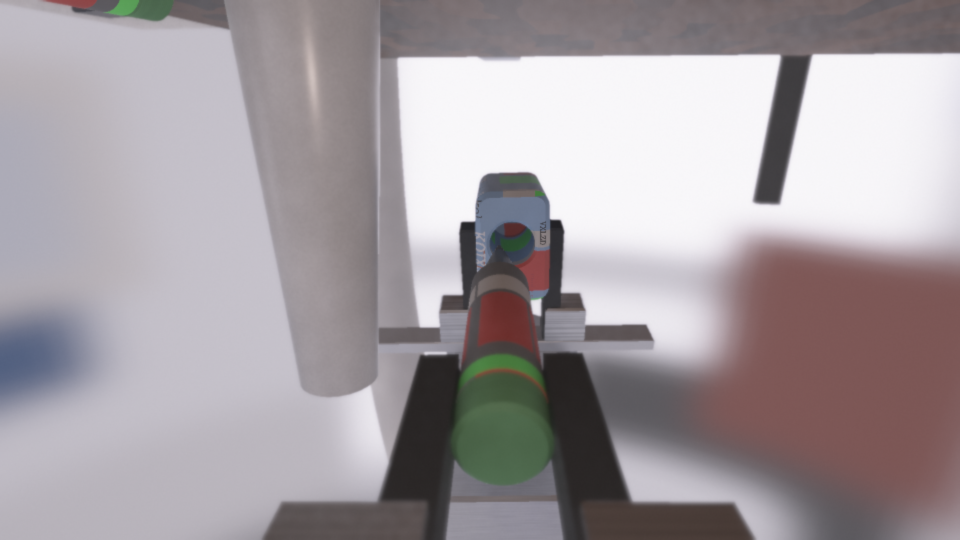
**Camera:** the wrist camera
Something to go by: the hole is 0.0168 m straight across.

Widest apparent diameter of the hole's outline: 46 px
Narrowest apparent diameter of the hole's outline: 43 px
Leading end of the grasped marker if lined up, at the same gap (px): (512, 246)
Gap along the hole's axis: 2 mm
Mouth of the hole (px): (512, 244)
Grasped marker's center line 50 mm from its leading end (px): (500, 304)
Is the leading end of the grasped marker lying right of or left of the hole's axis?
Left
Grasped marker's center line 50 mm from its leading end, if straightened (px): (500, 304)
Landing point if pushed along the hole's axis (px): (499, 245)
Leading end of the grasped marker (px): (499, 247)
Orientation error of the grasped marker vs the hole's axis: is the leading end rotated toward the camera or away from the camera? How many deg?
0.0°
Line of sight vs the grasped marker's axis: 17.6°
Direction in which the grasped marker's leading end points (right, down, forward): [0.03, -0.35, 0.94]
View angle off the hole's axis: 17.5°
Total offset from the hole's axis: 5 mm
